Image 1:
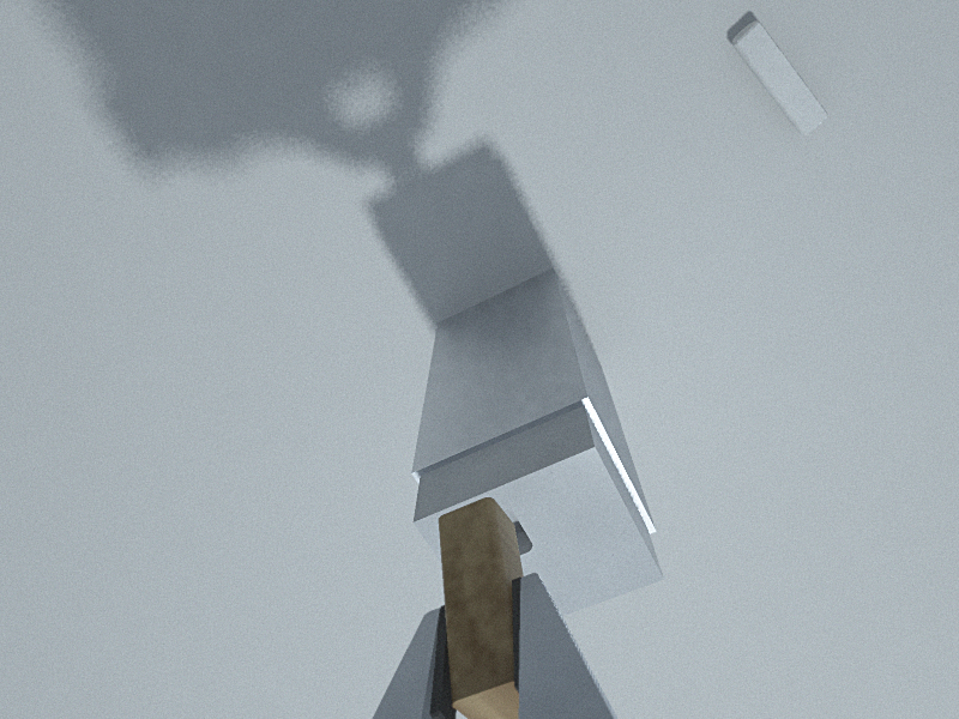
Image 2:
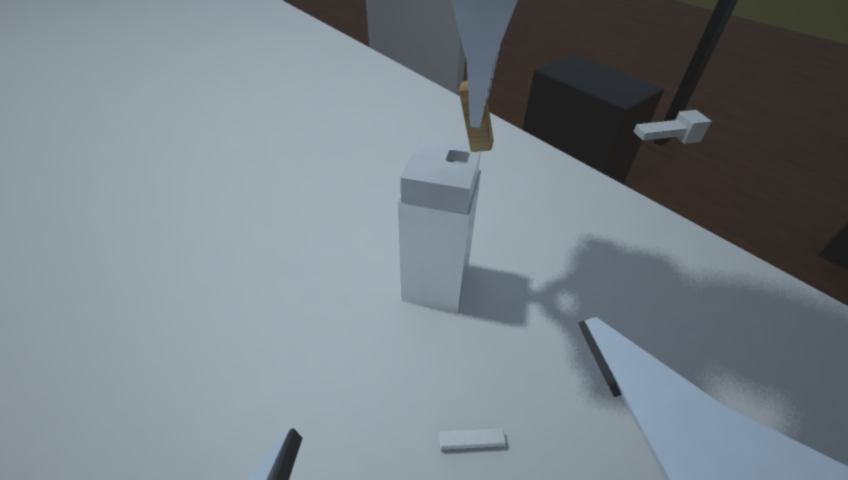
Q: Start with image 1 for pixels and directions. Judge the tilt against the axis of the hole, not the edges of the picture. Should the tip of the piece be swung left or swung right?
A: It should be swung right.

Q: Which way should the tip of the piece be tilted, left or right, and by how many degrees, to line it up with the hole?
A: Right, 7 degrees

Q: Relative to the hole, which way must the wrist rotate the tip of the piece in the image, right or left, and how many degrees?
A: Right, 7 degrees

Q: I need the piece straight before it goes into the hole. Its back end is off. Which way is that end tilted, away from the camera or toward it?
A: Away from the camera.

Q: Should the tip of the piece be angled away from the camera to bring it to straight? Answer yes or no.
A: yes

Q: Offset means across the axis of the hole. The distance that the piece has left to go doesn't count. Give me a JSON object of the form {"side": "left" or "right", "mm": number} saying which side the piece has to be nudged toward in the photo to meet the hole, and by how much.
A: {"side": "right", "mm": 4.2}

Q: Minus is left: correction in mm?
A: 4.2 mm

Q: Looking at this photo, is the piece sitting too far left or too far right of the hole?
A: It's sitting too far left.

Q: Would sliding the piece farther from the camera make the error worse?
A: No

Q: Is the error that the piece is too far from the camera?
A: No

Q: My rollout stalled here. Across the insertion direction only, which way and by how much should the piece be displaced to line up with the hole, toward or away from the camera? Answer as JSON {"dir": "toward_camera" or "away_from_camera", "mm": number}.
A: {"dir": "away_from_camera", "mm": 13.8}
